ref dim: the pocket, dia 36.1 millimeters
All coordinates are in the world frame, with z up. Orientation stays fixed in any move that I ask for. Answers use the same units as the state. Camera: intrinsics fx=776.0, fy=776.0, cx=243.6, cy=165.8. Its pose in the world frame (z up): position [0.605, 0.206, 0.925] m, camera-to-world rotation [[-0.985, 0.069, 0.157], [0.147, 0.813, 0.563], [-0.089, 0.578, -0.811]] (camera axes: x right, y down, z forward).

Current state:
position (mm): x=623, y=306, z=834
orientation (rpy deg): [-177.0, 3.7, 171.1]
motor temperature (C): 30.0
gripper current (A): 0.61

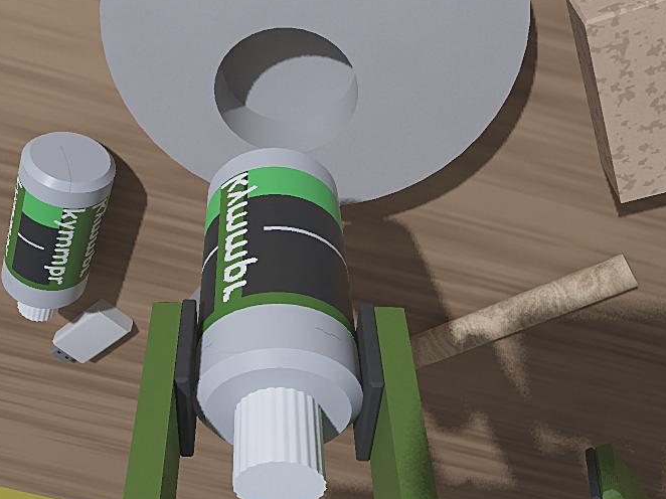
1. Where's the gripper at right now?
x=623, y=306, z=834
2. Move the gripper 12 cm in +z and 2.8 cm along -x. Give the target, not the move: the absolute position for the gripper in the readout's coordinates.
x=595, y=306, z=954
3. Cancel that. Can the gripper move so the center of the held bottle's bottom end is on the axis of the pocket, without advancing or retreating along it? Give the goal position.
x=622, y=306, z=834
